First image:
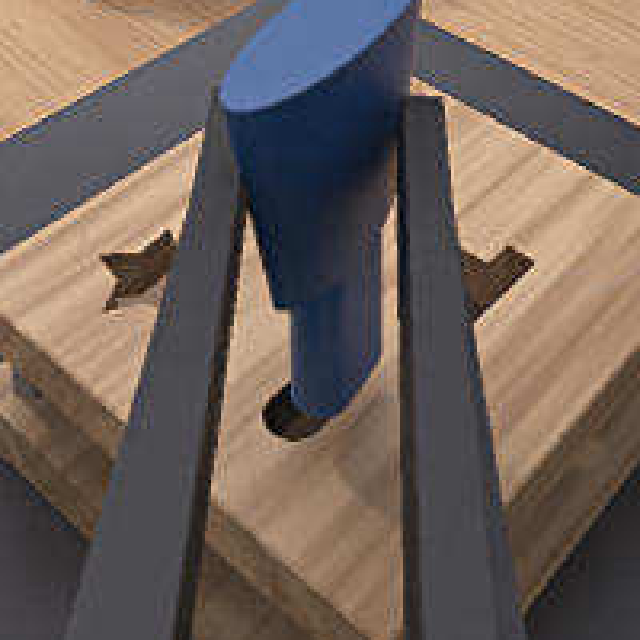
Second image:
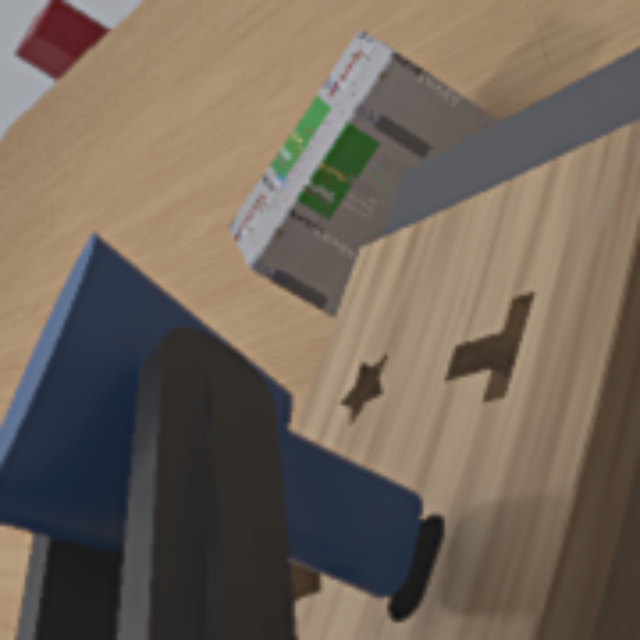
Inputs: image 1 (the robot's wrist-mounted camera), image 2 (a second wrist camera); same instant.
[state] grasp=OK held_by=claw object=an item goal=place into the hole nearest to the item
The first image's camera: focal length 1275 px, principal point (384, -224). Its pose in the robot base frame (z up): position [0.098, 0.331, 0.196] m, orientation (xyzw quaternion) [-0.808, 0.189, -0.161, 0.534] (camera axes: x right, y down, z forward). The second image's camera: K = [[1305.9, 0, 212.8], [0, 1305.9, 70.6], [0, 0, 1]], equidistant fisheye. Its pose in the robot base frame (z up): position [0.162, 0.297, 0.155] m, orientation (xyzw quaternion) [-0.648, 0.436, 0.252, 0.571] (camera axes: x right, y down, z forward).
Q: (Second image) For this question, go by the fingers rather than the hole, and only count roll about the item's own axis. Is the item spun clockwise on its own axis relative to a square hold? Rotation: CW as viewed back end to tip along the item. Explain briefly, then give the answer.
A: Across its tip, its midline runs from (388, 596) to (411, 497)
Square in the fingers, that would run from (405, 584) to (395, 510)
So it's rolled about 29° clockwise
So: yes
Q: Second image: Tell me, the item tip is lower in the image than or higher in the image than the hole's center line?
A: higher
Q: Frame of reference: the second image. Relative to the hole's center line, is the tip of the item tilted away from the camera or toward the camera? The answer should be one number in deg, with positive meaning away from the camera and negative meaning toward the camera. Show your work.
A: If it were straight, the item would be seen about 60° from end-on
It's seen about 64° from end-on
Its back end leans 64 - 60 = 4° away from the camera, so its tip points toward the camera
So: -4
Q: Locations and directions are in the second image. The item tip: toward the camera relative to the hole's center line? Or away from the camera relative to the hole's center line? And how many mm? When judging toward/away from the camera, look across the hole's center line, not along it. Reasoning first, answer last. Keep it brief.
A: The second image: tip at (400, 546), hole at (416, 567)
The first image: tip at (337, 375), hole at (313, 396)
Let g be the gap along the axis, d the offset away from the second image's camera, and s the offset downward in the second image
s ≈ -1.4 mm
In the second image it looks 2.7 mm out along the axis: 0.85 g + 0.52 d = 2.7
In the first image it looks 2.5 mm across the axis (right is positive): -0.55 d - 0.83 s = 2.5
Solving: g = 4.7 mm, d = -2.4 mm
So: toward, 2.4 mm
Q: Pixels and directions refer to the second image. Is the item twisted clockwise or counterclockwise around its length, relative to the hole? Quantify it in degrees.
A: counterclockwise, 11°
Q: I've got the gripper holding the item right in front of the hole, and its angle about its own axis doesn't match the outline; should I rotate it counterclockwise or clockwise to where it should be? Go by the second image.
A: Rotate it 11° clockwise.
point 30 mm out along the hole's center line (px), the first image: (324, 183)
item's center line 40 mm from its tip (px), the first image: (334, 63)
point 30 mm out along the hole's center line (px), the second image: (195, 458)
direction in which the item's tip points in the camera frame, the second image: [0.85, 0.49, 0.16]
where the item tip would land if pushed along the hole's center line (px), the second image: (432, 561)
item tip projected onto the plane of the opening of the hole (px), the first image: (335, 406)
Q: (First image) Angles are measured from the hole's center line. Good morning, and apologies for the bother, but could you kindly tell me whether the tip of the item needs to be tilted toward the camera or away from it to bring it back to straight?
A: Away
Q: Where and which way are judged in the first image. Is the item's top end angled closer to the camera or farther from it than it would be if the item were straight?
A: It's angled farther from the camera.
